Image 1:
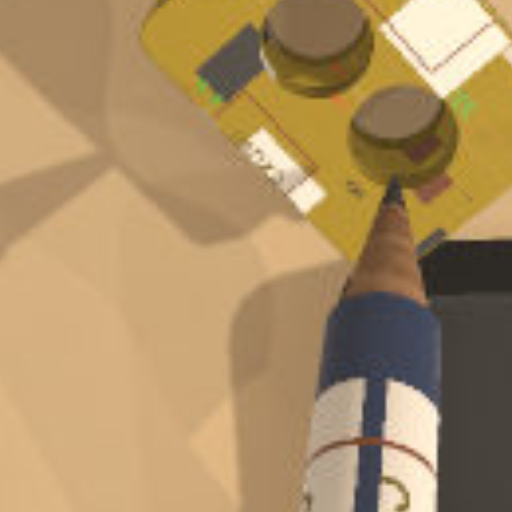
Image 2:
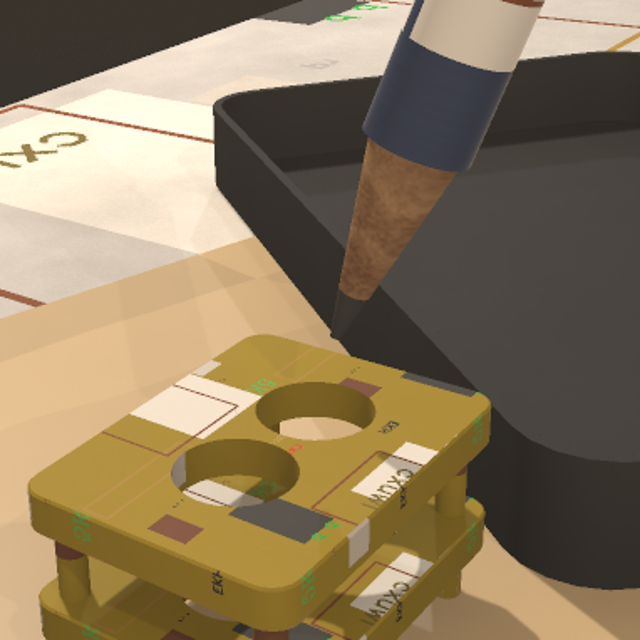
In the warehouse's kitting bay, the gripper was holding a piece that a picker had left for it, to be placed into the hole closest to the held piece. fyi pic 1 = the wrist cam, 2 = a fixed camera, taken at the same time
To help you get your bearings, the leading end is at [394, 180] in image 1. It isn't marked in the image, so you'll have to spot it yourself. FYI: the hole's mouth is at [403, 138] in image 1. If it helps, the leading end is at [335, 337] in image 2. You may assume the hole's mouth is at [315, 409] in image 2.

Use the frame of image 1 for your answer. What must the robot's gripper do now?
Tilt the piece's back end 10° right and 18° toward the camera, pivoting on its leading end. Move the piece 3 mm right and 2 mm toward the camera. Then slide it straight in.
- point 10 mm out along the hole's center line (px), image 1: [407, 157]
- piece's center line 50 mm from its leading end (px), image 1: [374, 428]
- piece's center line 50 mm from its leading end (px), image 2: [462, 37]
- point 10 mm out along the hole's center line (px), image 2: [315, 354]
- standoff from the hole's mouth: 14 mm
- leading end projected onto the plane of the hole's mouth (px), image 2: [334, 414]
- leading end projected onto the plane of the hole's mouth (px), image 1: [389, 151]

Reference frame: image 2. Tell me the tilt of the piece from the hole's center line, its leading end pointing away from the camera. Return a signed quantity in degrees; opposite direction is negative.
0
